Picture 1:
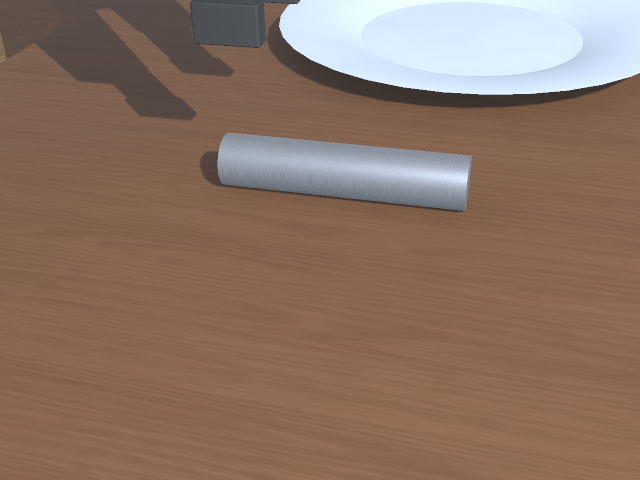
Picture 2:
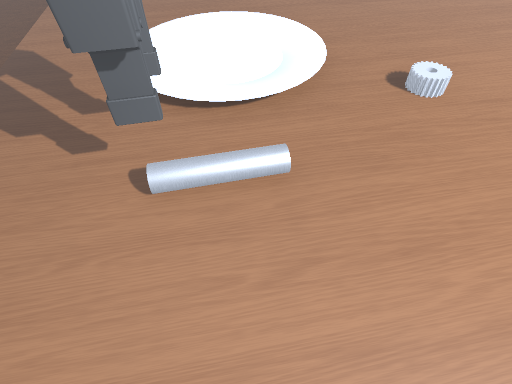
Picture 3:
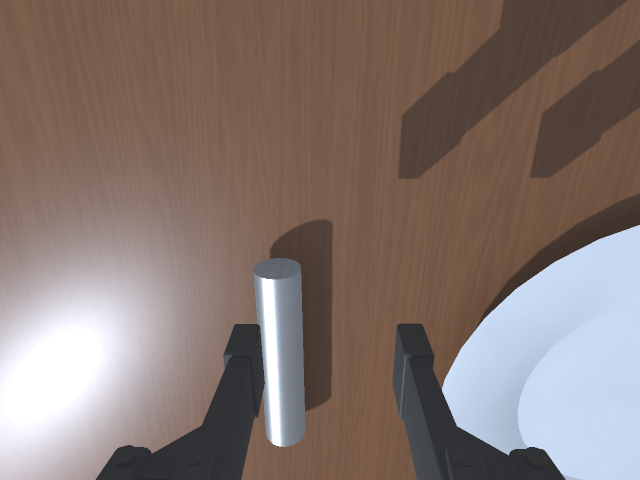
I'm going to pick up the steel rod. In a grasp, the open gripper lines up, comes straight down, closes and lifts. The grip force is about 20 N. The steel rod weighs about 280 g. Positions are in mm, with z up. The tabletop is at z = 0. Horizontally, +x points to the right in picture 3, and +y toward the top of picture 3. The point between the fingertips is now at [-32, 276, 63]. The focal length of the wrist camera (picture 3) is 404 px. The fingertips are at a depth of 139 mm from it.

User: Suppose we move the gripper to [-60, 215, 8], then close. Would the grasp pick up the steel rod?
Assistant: Yes

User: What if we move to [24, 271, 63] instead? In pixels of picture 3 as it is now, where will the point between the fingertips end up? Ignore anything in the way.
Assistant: [489, 367]

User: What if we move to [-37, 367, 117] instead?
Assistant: [297, 63]

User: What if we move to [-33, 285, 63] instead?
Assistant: [325, 331]

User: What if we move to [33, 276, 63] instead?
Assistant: [519, 357]

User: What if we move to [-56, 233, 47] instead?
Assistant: [270, 413]
